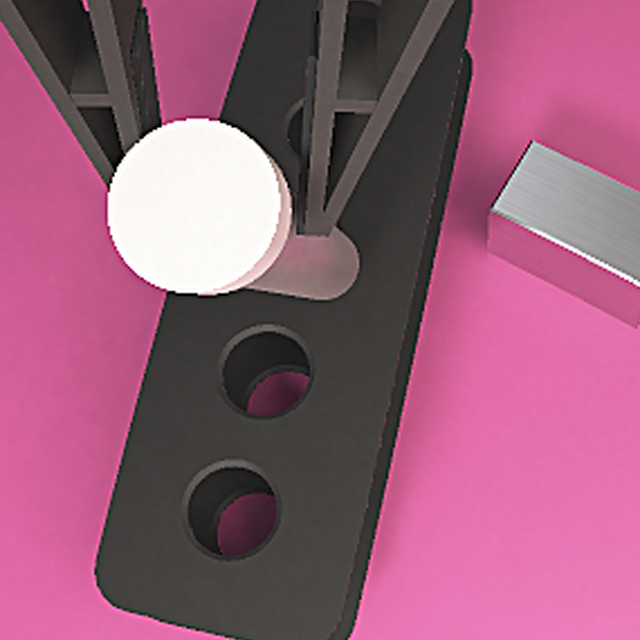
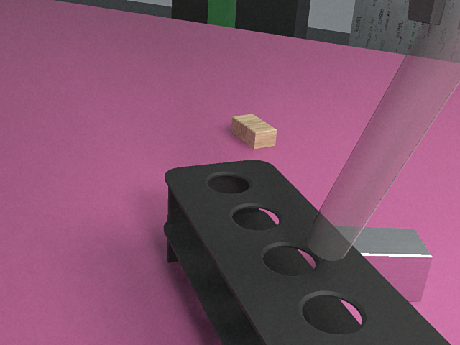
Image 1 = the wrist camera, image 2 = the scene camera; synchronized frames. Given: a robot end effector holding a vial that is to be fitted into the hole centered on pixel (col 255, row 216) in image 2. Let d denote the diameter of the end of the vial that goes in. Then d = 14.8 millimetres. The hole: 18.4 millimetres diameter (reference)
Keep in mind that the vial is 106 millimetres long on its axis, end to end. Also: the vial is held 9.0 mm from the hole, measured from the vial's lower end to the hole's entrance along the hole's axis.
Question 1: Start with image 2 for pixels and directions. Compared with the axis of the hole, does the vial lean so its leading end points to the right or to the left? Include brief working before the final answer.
Leading end at [325, 244]
50 mm back along its center line: [391, 135]
If it were straight, that would be at [348, 103]
The difference has a component of 42.8 px to the right
At about 3.54 px/mm, that's 42.8 / 3.54 = 12.1 mm
Its back end leans asin(12.1 / 50) = 14° that way, so its leading end points to the left
So: Left
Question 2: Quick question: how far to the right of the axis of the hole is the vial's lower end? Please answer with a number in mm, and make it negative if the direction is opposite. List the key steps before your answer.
Leading end at [325, 244], hole at [255, 216]
Gap along the axis ≈ 9.0 mm
Pushed straight in, it lands at [321, 266]
Its miss has a component of 71.5 px to the right
Scale that way ≈ 2.75 px/mm
Offset = 71.5 / 2.75 = 26.0 mm
So: 26.0
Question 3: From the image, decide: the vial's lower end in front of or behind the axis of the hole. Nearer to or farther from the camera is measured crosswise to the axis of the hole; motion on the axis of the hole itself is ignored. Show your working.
Image 2: leading end at [325, 244], hole at [255, 216]
Image 1: leading end at [322, 263], hole at [327, 128]
Let g be the gap along the axis, d the offset away from image 2's camera, and s the offset to the right in image 2
s ≈ 26.0 mm
In image 2 it looks -7.1 mm out along the axis: 0.86 g + 0.5 d - 0.03 s = -7.1
In image 1 it looks -7.1 mm across the axis (right is positive): 0.81 d + 0.59 s = -7.1
Solving: g = 8.8 mm, d = -27.7 mm
So: In front
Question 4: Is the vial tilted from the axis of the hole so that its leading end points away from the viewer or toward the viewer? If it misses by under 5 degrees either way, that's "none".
Away
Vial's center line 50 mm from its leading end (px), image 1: [282, 245]
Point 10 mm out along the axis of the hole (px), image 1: [321, 104]
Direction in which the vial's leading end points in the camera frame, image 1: [0.14, -0.19, 0.97]
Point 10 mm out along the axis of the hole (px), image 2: [258, 193]
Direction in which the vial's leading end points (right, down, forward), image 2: [-0.26, 0.69, 0.68]
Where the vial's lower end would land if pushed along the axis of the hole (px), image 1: [328, 281]
